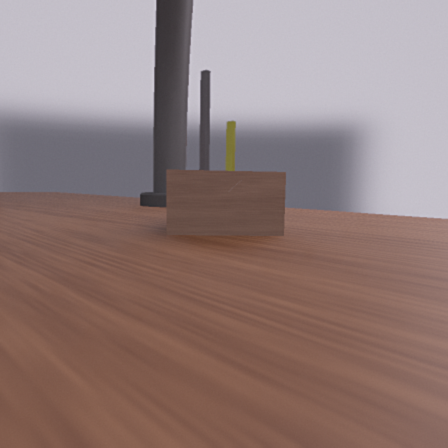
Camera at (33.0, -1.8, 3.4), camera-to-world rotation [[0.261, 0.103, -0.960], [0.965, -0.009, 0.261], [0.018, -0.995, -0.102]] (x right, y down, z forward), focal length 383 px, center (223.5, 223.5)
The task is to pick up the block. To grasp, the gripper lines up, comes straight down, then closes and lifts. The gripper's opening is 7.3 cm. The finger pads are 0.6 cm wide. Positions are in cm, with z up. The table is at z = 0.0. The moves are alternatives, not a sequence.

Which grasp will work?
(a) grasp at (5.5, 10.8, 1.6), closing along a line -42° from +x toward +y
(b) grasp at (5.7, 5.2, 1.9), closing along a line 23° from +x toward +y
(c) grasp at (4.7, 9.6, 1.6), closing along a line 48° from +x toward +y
(b)

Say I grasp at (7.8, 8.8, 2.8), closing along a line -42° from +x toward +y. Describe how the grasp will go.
It slips out as the fingers close.

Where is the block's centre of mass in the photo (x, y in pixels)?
(223, 201)
